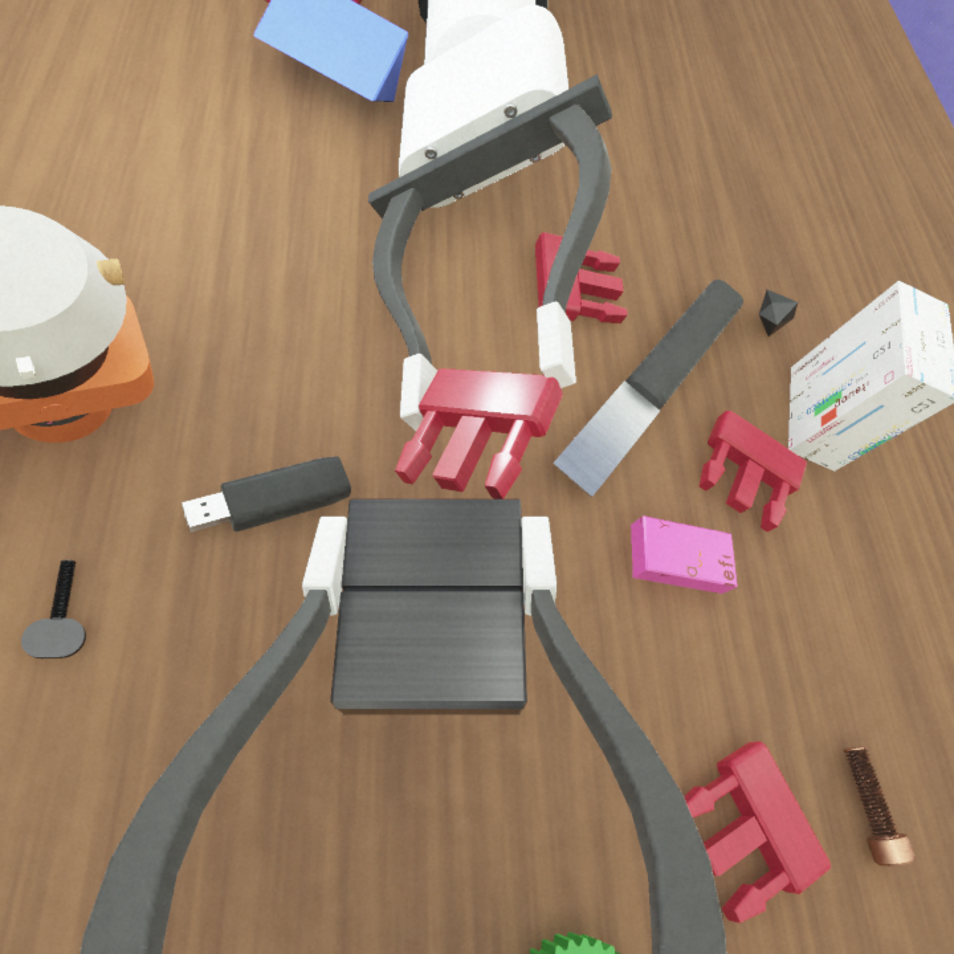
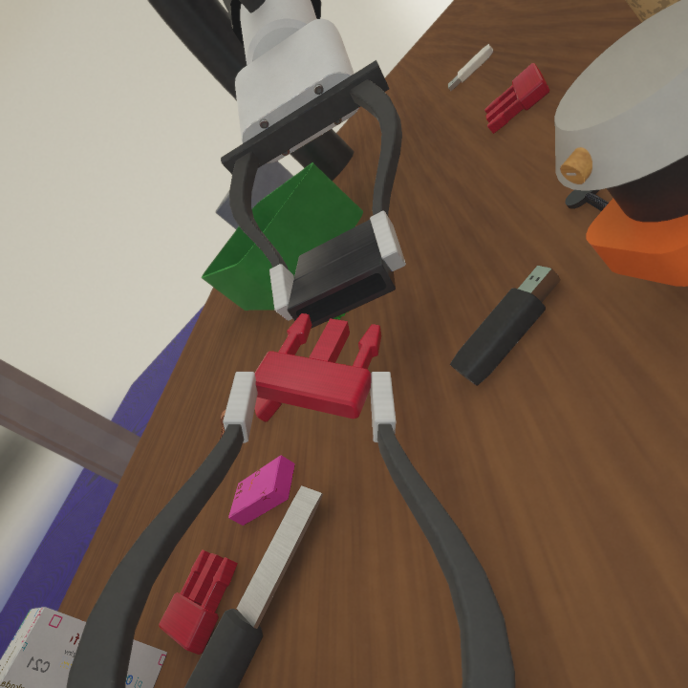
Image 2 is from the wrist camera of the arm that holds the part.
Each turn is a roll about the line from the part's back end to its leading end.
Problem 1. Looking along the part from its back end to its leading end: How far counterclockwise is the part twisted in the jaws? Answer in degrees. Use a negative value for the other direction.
9
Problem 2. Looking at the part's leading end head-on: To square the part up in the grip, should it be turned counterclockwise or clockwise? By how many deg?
Counterclockwise, 9°
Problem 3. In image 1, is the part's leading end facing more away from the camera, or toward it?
Toward
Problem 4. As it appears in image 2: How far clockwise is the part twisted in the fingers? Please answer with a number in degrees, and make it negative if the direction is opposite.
-9
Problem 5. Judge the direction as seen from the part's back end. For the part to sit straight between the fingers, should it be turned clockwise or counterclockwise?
Clockwise
